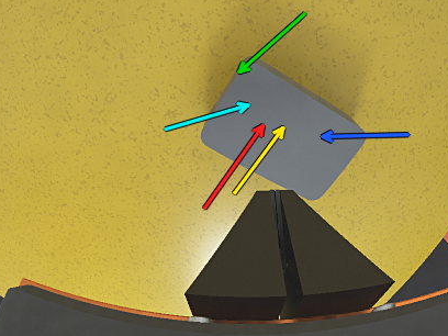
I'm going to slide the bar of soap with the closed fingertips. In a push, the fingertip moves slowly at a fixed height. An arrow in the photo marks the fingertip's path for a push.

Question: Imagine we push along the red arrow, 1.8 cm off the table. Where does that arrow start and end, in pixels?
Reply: From [205, 207] to [262, 126]

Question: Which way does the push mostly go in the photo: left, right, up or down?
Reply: up

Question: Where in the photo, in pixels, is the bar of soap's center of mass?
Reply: [283, 130]

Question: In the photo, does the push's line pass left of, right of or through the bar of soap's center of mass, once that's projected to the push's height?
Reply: Left of it

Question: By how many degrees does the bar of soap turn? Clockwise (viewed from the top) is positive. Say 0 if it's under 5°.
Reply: 24
